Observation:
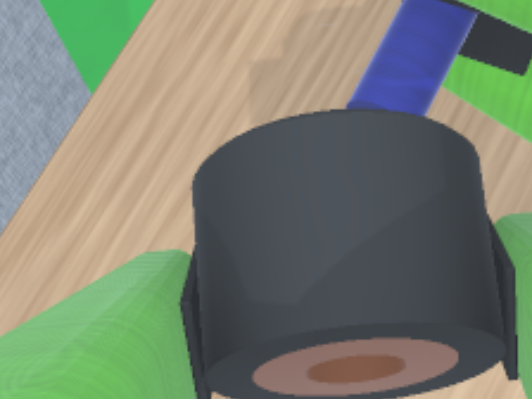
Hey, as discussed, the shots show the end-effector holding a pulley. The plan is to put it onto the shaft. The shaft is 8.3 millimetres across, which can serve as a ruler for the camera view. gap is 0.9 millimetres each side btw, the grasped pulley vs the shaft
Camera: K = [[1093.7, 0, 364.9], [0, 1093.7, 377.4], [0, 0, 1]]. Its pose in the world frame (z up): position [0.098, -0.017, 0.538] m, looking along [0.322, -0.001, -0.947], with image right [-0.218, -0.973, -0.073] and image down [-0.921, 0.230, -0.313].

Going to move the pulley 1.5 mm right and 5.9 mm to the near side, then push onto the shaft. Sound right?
Not yet. That move goes the wrong way. Swing the pulley's tail end 31° left and 8° to the far side, pivoting on its leading end. Shift the pulley 1.5 mm right and 5.9 mm to the far side. Then push it straight on.

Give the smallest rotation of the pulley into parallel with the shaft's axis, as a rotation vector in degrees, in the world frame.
[3, 2, -32]

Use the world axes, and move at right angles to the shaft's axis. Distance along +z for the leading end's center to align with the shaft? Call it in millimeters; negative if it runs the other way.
-6.1

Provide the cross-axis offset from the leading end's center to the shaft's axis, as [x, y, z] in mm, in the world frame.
[0.4, 0.2, -6.1]

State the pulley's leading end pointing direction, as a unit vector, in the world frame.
[0.99, -0.12, 0.07]
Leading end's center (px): [335, 175]
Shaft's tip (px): [379, 123]
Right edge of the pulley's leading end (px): [469, 178]
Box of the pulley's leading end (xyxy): [191, 104, 478, 231]
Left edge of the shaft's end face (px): [346, 105]
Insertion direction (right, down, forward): [0.43, -0.87, 0.22]
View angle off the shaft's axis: 65°
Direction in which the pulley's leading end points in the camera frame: [-0.10, -0.96, 0.25]
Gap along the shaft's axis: 10.2 mm
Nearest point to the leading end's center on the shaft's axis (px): [338, 200]
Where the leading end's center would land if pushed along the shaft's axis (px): [378, 95]
